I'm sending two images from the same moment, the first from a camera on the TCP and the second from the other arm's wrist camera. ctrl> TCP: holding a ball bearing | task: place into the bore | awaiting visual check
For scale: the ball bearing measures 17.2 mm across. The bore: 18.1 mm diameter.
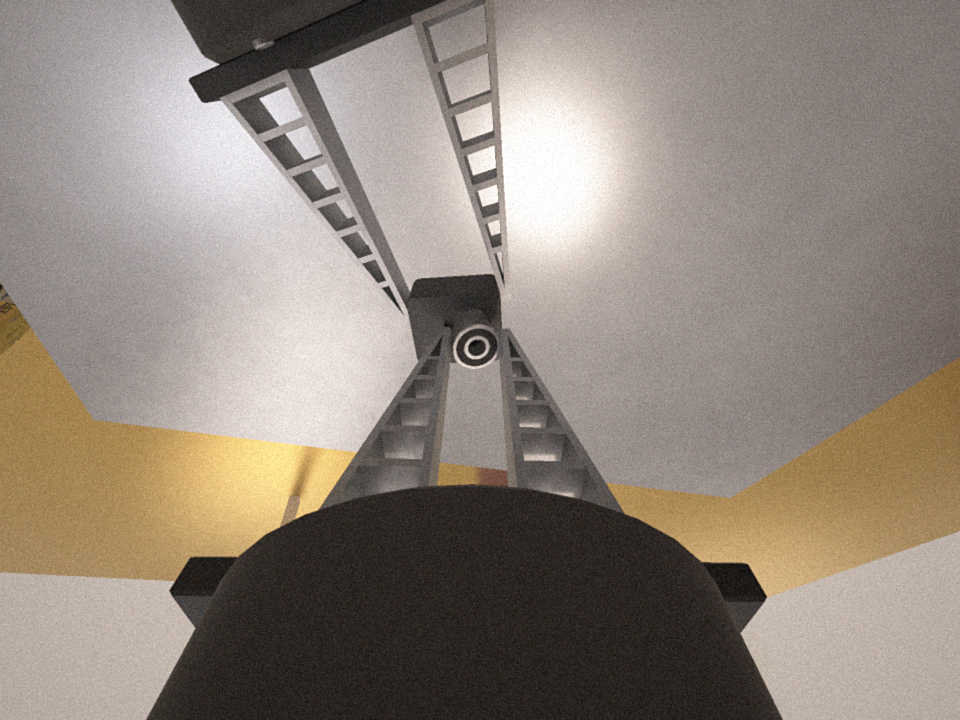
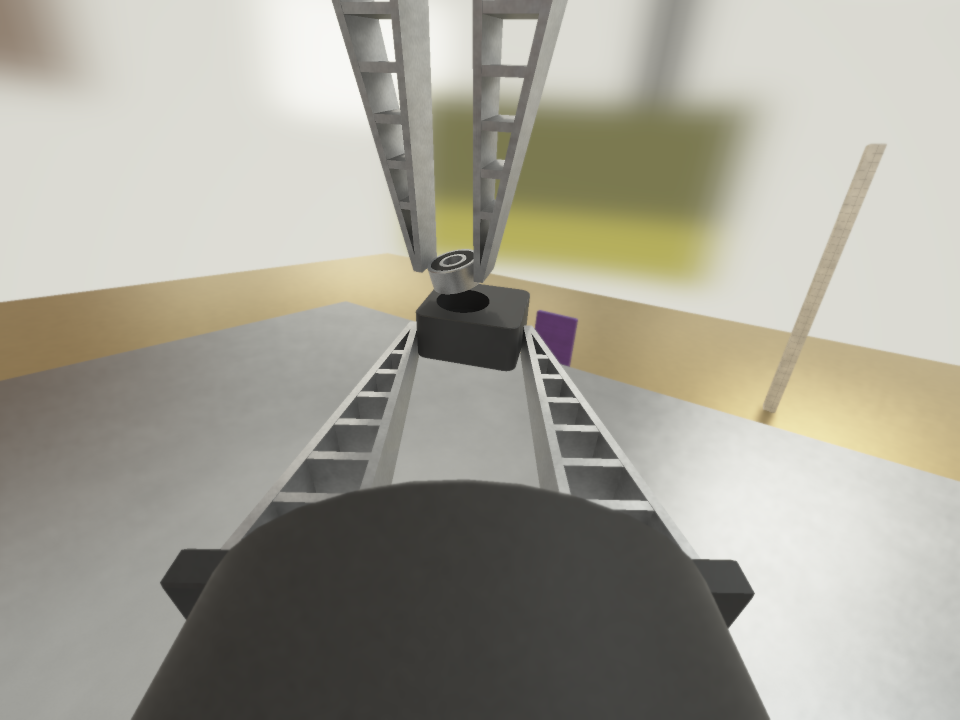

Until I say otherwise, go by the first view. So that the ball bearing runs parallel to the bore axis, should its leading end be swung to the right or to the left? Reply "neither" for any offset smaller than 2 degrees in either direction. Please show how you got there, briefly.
Leading end at [472, 338]
10 mm back along its center line: [478, 351]
If it were straight, that would be at [471, 354]
The difference has a component of 6.5 px to the right
At about 2.93 px/mm, that's 6.5 / 2.93 = 2.2 mm
Its tail end leans asin(2.2 / 10) = 13° that way, so its leading end points to the left
So: right

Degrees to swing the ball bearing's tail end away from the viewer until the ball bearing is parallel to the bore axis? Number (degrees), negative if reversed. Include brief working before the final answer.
Leading end at [472, 338]
10 mm back along its center line: [478, 351]
If it were straight, that would be at [471, 354]
The difference has a component of 3.1 px toward the viewer
At about 2.41 px/mm, that's 3.1 / 2.41 = 1.3 mm
Its tail end leans asin(1.3 / 10) = 7° that way, so its leading end points away from the viewer
So: 7
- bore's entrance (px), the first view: [468, 328]
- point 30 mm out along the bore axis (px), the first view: [465, 378]
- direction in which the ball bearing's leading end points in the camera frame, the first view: [-0.23, -0.47, 0.85]
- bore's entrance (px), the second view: [463, 300]
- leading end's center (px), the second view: [458, 281]
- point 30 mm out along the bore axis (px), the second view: [464, 208]
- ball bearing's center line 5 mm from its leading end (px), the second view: [454, 267]
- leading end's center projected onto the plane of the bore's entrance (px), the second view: [458, 299]
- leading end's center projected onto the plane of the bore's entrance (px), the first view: [472, 329]

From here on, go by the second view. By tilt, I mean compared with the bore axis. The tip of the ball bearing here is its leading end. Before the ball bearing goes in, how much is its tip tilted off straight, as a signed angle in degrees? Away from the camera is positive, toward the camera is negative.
+2°

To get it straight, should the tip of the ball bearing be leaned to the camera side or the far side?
Lean it 2° to the camera side.

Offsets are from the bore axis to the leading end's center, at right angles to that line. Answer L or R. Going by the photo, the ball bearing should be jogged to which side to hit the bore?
R

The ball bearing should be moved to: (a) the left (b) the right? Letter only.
b
